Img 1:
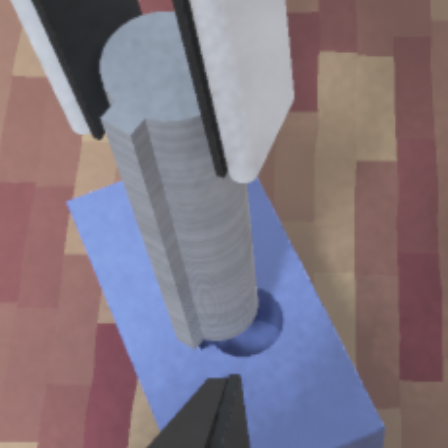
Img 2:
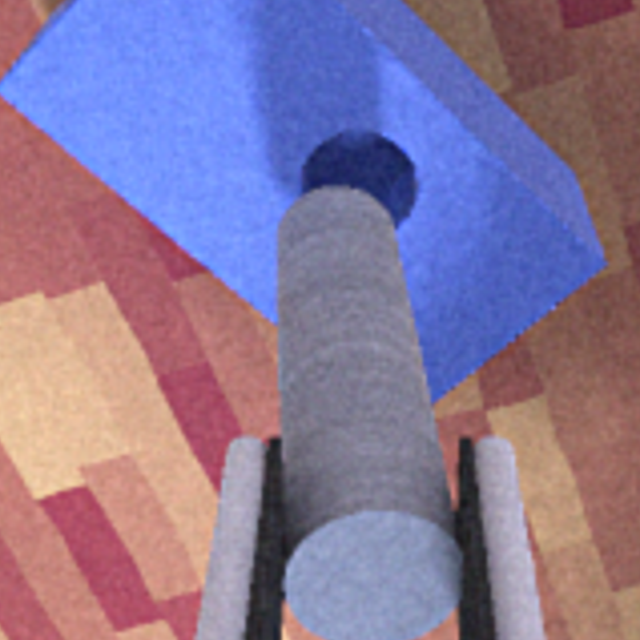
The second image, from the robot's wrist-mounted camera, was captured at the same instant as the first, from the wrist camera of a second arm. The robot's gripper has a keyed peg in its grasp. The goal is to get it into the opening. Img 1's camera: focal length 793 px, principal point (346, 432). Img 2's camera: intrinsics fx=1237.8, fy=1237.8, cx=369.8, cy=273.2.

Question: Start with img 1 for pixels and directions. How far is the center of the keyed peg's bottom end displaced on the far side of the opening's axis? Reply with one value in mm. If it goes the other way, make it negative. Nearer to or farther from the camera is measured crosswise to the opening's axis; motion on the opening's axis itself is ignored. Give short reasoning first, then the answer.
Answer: Img 1: tip at (217, 303), opening at (244, 320)
Img 2: tip at (335, 241), opening at (359, 186)
Let g be the gap along the axis, d the offset away from img 1's camera, and s the offset to the right in img 1
s ≈ -4.6 mm
In img 1 it looks 5.1 mm out along the axis: 0.47 g + 0.88 d + 0.02 s = 5.1
In img 2 it looks 8.0 mm out along the axis: 0.41 g - 0.71 d - 0.57 s = 8.0
Solving: g = 12.1 mm, d = -0.6 mm
Answer: -0.6
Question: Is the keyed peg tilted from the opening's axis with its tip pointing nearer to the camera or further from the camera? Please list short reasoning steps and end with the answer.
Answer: If it were straight, the keyed peg would be seen about 30° from end-on
It's seen about 27° from end-on
Its rear end leans 30 - 27 = 3° nearer to the camera, so its tip points further from the camera
Answer: Further
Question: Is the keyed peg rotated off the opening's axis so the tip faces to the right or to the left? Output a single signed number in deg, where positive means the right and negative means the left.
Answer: -3
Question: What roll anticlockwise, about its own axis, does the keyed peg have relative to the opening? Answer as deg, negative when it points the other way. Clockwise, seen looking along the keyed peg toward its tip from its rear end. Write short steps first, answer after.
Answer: Across its tip, its midline runs from (183, 283) to (251, 323)
Matched to the opening, that would run from (201, 269) to (232, 337)
So it's rolled about 34° anticlockwise
Answer: 34
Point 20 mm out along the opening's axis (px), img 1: (231, 276)
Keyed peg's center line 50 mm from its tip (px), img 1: (188, 160)
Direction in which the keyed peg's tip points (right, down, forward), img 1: [-0.07, 0.29, 0.95]
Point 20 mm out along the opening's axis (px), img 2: (358, 246)
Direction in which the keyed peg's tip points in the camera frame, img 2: [-0.08, -0.49, 0.87]
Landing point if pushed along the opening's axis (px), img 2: (337, 206)
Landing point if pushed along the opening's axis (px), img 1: (225, 328)
